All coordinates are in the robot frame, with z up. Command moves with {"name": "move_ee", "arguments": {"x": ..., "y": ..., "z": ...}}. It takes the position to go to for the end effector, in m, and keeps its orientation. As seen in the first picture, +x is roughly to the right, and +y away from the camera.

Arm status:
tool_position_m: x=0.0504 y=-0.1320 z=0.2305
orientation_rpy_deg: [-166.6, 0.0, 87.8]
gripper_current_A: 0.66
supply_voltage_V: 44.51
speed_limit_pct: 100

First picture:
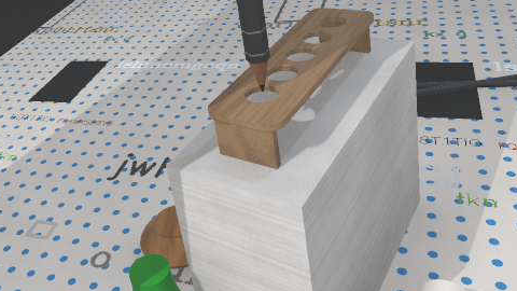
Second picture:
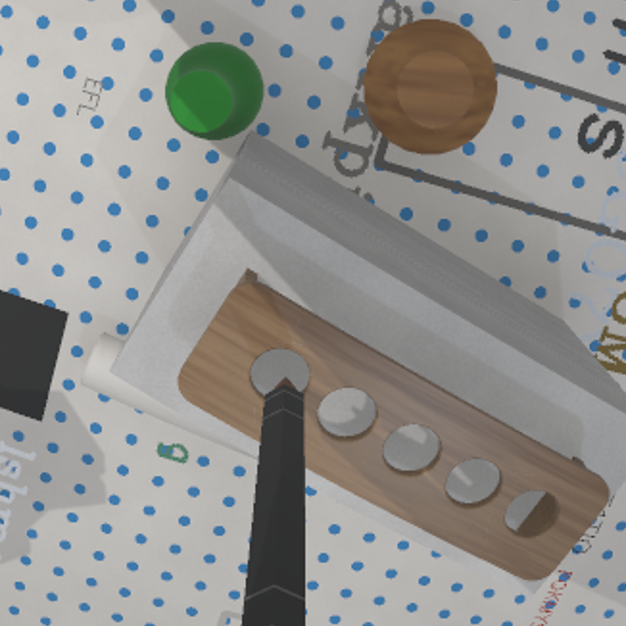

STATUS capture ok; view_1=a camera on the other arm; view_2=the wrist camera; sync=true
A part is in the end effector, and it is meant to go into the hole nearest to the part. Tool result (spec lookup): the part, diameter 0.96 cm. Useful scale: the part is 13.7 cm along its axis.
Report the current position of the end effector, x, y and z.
x=0.0504 y=-0.1320 z=0.2305
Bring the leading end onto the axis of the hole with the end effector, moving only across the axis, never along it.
{"name": "move_ee", "arguments": {"x": 0.0499, "y": -0.1333, "z": 0.2305}}
